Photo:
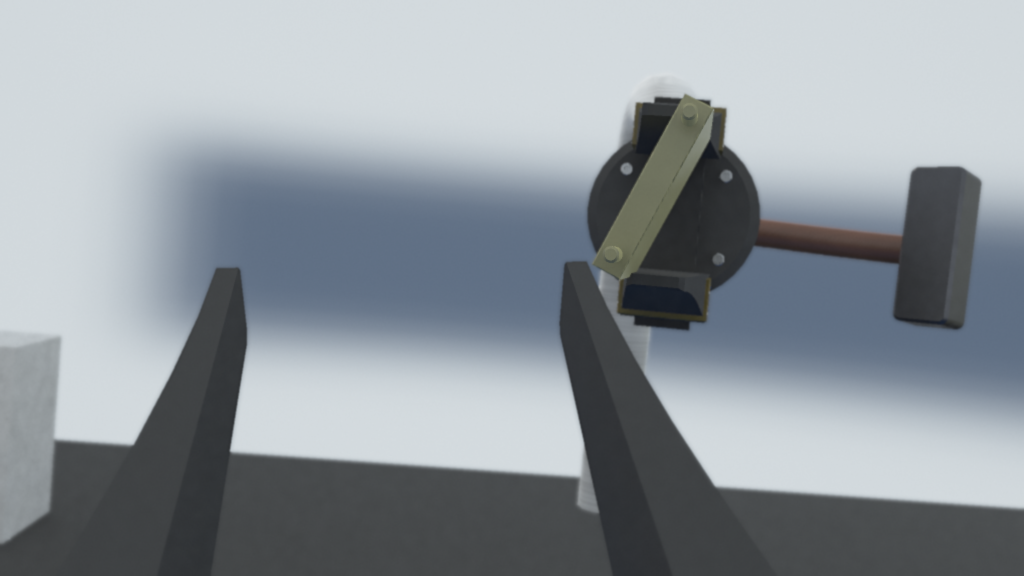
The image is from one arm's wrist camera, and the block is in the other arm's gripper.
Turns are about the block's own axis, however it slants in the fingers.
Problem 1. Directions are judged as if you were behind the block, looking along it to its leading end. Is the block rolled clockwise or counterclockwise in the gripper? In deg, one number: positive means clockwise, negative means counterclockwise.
-24
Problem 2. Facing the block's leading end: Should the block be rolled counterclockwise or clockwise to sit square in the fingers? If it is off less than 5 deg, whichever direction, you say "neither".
counterclockwise
